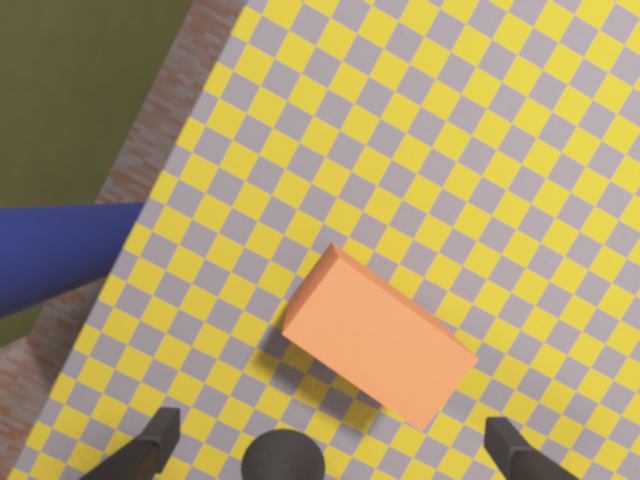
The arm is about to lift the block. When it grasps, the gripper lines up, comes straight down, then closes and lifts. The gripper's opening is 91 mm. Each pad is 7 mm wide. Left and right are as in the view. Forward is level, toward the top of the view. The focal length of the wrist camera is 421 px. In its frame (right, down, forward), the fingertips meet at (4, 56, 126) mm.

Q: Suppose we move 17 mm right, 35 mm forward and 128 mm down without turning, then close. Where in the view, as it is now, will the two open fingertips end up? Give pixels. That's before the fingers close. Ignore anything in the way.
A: (274, 250) and (427, 256)

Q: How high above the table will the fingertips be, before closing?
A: 50 mm

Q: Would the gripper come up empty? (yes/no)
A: yes
